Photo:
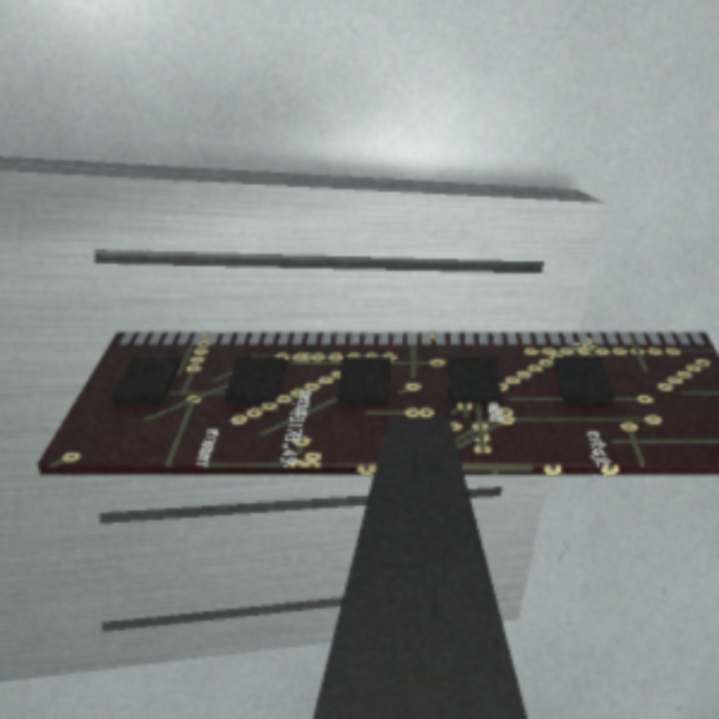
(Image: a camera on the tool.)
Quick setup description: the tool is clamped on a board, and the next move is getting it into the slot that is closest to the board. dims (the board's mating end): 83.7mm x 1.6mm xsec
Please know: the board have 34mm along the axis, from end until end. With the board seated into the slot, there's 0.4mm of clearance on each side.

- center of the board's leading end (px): [411, 335]
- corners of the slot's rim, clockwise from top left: [101, 249], [538, 261], [536, 273], [101, 263]
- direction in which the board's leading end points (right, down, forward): [0.00, -0.53, 0.85]
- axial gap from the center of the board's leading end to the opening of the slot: 43.9 mm
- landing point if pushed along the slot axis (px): [332, 248]
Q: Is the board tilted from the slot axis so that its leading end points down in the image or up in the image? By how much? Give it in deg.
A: 4 degrees up
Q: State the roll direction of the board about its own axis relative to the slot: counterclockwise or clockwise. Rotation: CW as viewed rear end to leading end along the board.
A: counterclockwise
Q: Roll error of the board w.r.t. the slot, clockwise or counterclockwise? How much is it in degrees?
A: 8 degrees counterclockwise
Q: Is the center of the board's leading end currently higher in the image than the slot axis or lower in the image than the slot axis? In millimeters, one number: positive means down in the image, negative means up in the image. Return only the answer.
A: -2.7
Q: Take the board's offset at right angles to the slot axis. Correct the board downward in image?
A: Yes
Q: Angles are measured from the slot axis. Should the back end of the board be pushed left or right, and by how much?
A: Right, 19°
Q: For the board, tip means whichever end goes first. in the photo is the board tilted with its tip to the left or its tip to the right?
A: right
